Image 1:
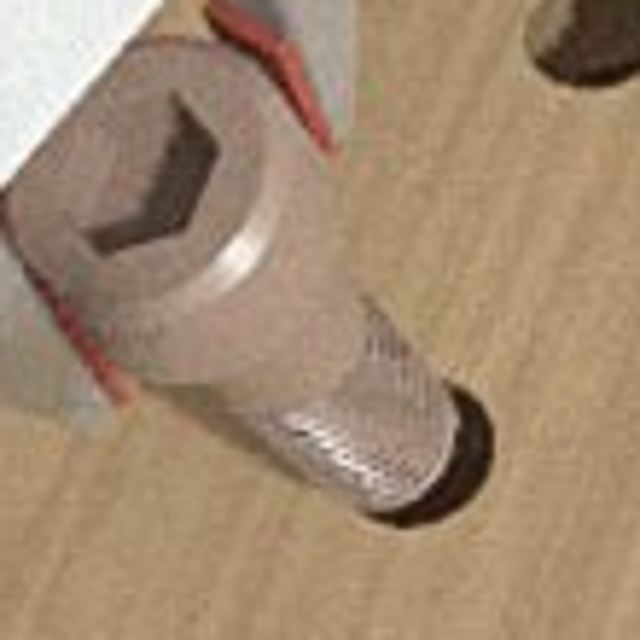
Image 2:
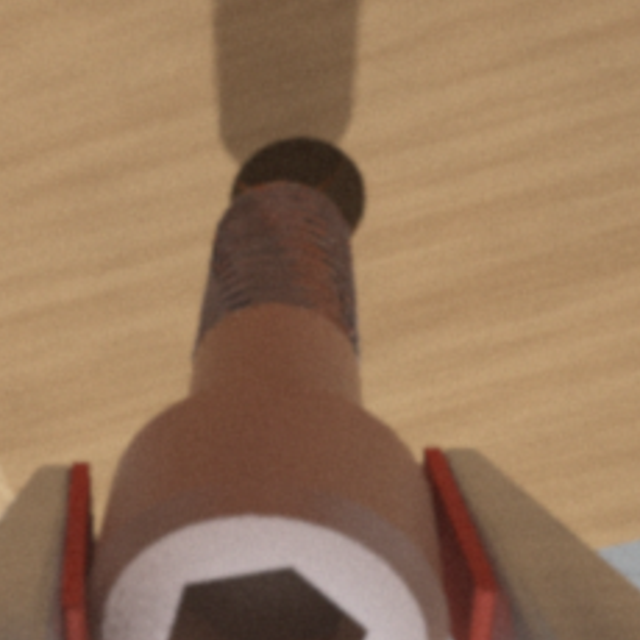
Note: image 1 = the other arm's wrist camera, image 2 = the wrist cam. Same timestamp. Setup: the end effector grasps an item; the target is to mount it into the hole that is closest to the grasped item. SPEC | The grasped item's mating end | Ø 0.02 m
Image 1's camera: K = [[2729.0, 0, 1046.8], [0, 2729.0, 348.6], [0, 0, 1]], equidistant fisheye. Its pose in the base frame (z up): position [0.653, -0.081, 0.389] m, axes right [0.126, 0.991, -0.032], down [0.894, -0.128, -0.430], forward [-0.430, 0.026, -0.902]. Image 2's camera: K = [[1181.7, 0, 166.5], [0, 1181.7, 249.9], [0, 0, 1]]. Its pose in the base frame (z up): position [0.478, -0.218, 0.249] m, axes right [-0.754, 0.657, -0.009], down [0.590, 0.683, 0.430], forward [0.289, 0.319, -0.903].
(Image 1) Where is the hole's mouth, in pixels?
(415, 451)
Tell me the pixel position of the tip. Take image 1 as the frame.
(380, 435)
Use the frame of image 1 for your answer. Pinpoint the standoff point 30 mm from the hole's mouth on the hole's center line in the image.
(353, 347)
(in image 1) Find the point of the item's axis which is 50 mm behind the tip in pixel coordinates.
(236, 281)
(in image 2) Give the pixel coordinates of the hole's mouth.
(297, 201)
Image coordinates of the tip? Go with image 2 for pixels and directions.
(282, 243)
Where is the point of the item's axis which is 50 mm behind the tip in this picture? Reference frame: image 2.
(272, 449)
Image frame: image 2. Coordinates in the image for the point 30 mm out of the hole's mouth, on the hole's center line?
(319, 293)
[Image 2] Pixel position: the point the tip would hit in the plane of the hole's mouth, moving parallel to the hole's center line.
(275, 208)
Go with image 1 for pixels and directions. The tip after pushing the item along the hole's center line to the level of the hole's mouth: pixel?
(405, 476)
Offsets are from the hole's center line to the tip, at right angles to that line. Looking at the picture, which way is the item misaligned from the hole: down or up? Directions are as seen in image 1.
Down
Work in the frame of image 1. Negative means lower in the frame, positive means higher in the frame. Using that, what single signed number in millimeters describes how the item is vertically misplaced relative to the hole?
-3.4 mm
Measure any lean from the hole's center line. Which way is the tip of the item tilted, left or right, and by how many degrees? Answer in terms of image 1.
Right, 2.7 degrees
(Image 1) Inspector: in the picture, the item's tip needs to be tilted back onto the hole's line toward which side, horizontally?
Left
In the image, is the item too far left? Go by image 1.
Yes
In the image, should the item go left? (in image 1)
No
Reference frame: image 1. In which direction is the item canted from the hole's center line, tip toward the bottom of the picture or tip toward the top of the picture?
up
